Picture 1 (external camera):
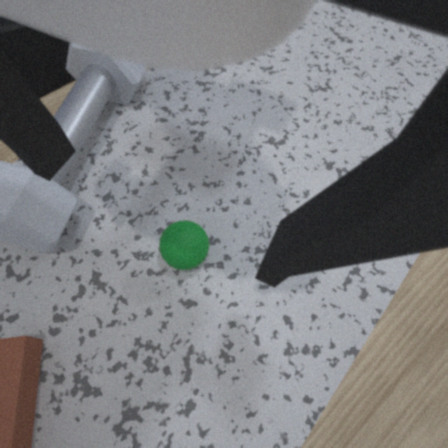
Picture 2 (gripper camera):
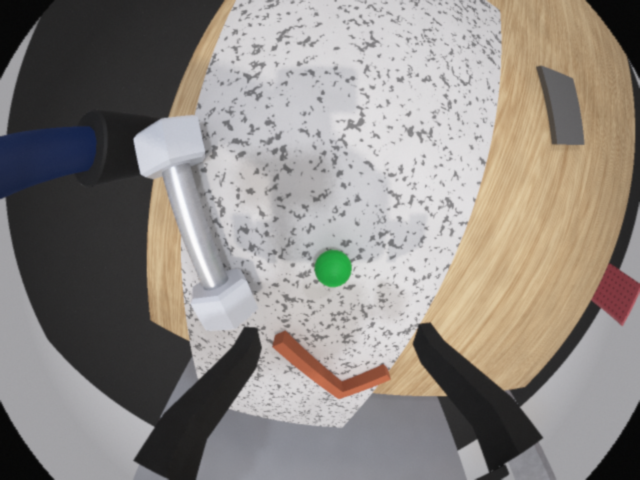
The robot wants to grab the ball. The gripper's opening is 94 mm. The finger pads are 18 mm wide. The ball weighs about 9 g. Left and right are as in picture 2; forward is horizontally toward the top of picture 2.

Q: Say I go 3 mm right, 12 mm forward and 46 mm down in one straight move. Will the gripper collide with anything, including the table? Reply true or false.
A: false
